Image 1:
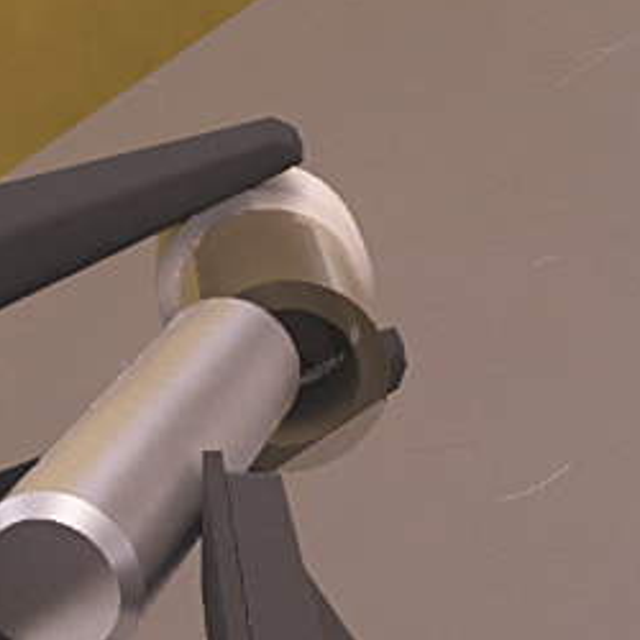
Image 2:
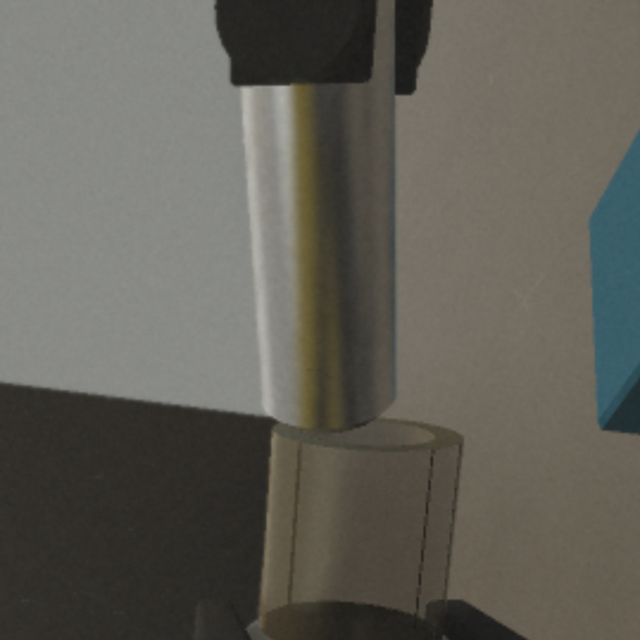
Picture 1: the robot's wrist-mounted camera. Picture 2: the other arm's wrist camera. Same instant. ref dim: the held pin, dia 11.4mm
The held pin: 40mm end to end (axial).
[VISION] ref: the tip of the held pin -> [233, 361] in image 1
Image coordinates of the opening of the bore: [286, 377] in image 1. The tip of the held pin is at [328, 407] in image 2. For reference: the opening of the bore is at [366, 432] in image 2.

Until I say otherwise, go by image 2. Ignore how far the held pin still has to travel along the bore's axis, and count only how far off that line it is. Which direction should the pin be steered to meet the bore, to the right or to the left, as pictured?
It should be steered to the right.
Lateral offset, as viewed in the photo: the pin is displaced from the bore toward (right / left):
Left
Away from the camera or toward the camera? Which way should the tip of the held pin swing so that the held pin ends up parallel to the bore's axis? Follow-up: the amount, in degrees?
20 degrees toward
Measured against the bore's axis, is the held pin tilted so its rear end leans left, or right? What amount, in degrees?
5 degrees left
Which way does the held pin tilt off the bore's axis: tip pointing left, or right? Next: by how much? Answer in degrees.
5 degrees right
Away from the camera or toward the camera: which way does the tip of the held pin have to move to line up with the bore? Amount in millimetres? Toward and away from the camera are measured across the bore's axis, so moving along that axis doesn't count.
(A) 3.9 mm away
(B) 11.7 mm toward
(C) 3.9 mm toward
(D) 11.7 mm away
A
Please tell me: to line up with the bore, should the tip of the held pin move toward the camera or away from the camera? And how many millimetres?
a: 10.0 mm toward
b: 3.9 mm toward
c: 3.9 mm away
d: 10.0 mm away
c
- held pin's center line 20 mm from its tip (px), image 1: [154, 459]
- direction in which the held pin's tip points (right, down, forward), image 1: [0.35, -0.23, 0.91]
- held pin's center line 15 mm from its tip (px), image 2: [322, 245]
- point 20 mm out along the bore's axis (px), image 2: [386, 203]
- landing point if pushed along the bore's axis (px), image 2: [326, 438]
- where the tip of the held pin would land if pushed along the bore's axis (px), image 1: [231, 348]
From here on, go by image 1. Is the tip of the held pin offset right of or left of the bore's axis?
left
